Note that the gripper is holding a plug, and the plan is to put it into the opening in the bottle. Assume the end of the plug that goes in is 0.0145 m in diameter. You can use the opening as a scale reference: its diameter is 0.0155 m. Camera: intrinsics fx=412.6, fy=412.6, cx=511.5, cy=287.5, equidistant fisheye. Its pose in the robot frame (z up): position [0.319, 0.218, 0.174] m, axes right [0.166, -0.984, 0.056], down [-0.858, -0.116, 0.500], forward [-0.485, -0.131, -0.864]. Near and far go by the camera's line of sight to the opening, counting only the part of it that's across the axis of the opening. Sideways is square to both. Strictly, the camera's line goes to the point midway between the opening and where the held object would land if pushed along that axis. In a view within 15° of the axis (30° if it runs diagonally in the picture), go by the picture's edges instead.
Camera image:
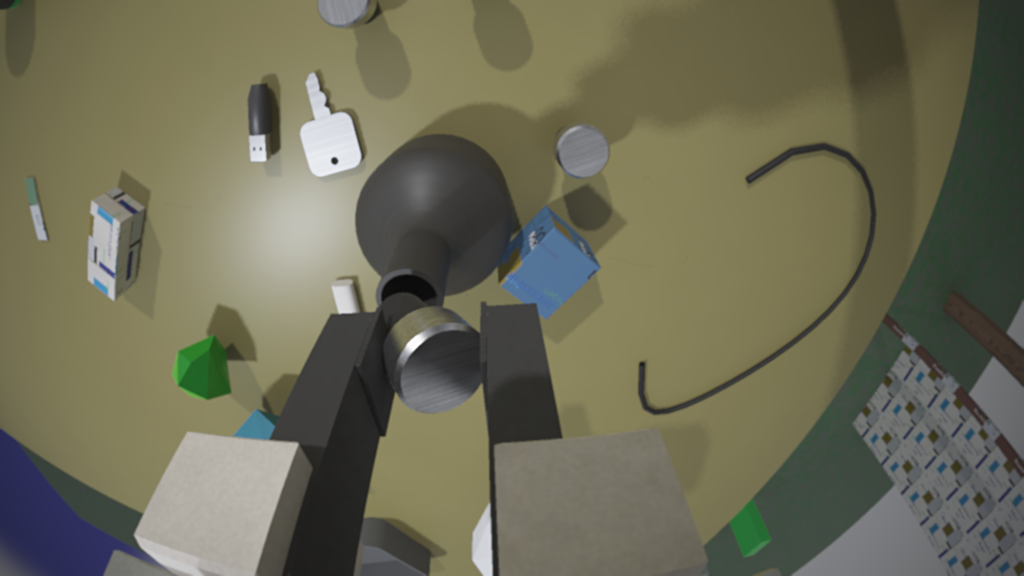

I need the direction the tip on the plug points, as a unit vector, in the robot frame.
[-0.18, 0.47, -0.87]

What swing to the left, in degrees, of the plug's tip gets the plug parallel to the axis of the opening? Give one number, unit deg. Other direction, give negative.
-25

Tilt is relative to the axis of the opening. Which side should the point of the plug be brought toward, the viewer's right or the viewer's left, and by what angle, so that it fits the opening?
The viewer's right, 25°

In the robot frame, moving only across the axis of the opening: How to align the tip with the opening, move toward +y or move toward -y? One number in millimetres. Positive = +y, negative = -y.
-0.8

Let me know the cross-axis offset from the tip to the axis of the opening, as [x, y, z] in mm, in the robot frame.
[0.0, -0.8, 0.0]

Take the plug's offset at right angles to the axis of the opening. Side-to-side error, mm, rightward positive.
-0.8 mm

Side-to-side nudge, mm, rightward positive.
0.8 mm

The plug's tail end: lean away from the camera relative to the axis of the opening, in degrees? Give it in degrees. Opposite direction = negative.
-18

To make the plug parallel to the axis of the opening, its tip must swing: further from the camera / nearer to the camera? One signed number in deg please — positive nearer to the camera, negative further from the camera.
18
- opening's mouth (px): (409, 299)
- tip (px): (400, 317)
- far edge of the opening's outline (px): (402, 322)
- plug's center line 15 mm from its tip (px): (422, 345)
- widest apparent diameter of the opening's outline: 58 px
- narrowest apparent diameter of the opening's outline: 49 px
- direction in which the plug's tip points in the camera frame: [-0.54, -0.33, 0.78]
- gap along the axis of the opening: 8.7 mm
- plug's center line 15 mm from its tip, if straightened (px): (389, 356)
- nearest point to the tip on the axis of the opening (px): (403, 318)
